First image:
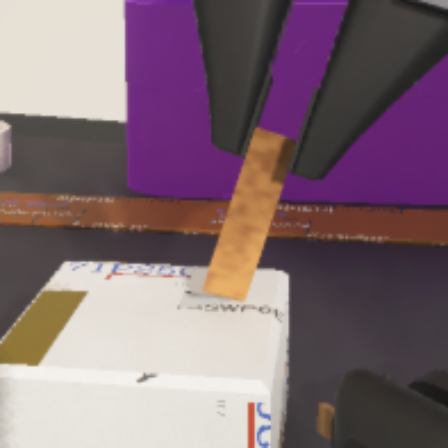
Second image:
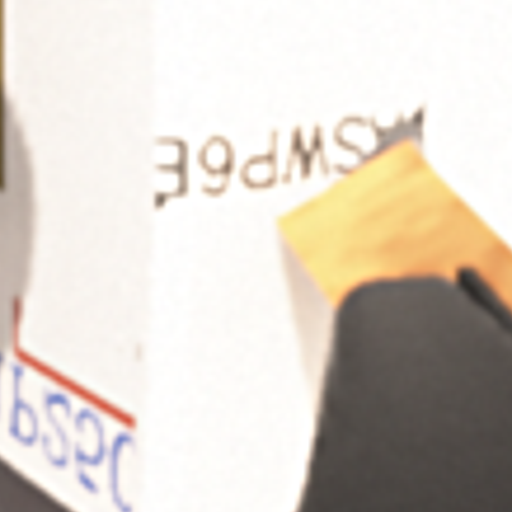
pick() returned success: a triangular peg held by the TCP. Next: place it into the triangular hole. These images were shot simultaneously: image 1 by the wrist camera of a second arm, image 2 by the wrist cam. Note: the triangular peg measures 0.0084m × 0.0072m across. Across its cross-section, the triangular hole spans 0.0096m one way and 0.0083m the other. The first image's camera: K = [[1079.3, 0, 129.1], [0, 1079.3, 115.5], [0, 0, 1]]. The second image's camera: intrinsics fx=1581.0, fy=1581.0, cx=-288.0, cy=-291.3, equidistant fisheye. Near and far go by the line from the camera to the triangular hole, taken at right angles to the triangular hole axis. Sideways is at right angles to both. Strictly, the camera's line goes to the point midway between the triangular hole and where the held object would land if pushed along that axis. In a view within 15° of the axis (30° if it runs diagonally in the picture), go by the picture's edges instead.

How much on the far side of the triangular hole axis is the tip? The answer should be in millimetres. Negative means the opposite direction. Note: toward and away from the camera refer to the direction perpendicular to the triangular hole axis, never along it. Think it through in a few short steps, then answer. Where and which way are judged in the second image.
The second image: tip at [354, 211], triangular hole at [387, 190]
The first image: tip at [217, 293], triangular hole at [197, 300]
Let g be the gap along the axis, d the offset away from the second image's camera, and s the offset downward in the second image
s ≈ 1.6 mm
In the second image it looks -1.4 mm out along the axis: 0.66 g + 0.75 d - 0.01 s = -1.4
In the first image it looks 1.2 mm out along the axis: 0.94 g + 0.16 d + 0.3 s = 1.2
Solving: g = 1.3 mm, d = -3.0 mm
Answer: -3.0
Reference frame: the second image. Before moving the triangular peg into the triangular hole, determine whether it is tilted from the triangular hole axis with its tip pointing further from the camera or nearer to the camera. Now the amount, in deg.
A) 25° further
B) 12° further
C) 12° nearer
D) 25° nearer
B
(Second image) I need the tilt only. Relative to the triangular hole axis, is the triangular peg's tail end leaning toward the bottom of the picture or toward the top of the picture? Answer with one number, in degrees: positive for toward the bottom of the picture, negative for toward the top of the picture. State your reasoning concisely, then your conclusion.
Tip at [354, 211]
10 mm back along its center line: [422, 295]
If it were straight, that would be at [477, 245]
The difference has a component of 62.2 px toward the bottom of the picture
At about 20.73 px/mm, that's 62.2 / 20.73 = 3.0 mm
Its tail end leans asin(3.0 / 10) = 17° that way, so its tip points toward the top of the picture
Answer: 17
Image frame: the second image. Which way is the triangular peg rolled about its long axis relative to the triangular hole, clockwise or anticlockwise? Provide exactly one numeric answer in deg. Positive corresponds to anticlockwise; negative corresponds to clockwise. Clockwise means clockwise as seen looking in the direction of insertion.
0
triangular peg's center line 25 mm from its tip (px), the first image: [263, 152]
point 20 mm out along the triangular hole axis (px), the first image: [196, 185]
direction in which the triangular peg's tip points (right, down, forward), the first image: [-0.31, 0.95, 0.01]
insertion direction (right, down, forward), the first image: [0.02, 0.98, 0.18]
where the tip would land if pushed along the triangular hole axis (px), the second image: [339, 207]
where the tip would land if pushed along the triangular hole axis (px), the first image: [217, 300]
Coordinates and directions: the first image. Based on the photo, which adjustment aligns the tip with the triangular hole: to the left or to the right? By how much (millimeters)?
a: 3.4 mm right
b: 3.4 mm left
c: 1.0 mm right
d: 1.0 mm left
b
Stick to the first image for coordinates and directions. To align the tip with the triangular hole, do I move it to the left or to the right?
left
